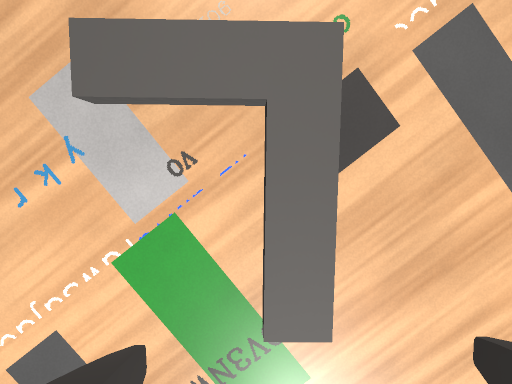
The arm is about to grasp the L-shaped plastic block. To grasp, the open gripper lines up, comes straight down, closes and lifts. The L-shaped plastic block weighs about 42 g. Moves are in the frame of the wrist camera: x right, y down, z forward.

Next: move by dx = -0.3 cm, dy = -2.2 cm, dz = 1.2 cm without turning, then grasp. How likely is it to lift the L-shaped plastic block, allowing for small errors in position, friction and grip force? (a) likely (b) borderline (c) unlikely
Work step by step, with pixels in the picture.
Open fingertips: (148, 271) and (439, 265)
Their height above the table: 0.9 cm
Way in: clear.
The fingers overlap it by 0.5 cm from their tips.
Width at the pads: 2.2 cm
Once gripped, the pads press on it head-on.
Weight: about 42 g
Center of mass: (254, 143), 4.3 cm horizontally from the middle of where it's gripped
The pads can hold that.
Answer: a

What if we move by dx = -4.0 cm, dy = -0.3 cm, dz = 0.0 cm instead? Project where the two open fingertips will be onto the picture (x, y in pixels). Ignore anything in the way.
(8, 345) and (336, 337)

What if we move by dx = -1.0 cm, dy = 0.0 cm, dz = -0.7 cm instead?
(99, 370) and (453, 361)

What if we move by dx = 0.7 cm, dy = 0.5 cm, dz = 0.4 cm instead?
(175, 366) and (488, 358)

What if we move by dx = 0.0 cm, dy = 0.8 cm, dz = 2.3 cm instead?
(167, 347) and (432, 340)
